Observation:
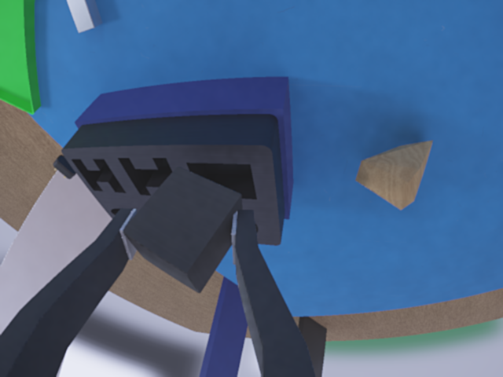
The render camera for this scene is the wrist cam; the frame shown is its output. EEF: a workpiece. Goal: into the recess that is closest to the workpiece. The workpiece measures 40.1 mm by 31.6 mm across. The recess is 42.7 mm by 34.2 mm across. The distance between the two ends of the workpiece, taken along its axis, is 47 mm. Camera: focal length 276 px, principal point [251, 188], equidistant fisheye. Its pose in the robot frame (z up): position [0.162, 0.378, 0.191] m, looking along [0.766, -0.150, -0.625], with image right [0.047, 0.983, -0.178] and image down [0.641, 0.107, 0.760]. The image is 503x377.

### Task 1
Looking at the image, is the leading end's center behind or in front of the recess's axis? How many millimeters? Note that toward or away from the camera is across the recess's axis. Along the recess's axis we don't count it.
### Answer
17 mm in front

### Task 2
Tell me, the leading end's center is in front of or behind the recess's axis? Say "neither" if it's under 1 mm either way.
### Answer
in front

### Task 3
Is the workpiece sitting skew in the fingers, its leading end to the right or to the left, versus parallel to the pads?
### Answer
right

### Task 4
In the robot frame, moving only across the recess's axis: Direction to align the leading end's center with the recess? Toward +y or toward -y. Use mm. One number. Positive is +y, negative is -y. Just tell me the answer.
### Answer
-3

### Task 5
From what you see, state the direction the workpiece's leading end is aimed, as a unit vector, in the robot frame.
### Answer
[-0.02, 0.32, -0.95]

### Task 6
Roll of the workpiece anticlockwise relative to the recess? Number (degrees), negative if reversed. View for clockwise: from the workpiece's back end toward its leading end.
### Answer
-7.6

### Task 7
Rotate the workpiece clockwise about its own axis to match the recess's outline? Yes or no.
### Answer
no

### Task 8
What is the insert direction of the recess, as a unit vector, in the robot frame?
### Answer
[0.00, 0.00, -1.00]

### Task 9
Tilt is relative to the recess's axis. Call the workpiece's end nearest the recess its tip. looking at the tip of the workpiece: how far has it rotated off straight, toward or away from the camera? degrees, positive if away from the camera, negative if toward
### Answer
-7.8°

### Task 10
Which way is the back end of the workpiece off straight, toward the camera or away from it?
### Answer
Away from the camera, by 7.8°.

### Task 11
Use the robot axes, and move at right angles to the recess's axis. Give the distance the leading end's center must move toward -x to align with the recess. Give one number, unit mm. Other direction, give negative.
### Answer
-17

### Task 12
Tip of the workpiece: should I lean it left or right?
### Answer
Left.

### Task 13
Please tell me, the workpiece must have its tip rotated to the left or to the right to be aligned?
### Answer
To the left.

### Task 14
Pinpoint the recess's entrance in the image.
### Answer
[222, 181]

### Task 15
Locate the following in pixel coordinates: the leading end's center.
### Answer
[212, 196]

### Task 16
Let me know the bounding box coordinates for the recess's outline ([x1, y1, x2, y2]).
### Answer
[186, 162, 257, 199]

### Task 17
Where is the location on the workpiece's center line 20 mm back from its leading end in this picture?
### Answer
[191, 223]

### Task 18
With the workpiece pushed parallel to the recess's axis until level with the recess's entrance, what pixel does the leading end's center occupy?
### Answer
[223, 163]
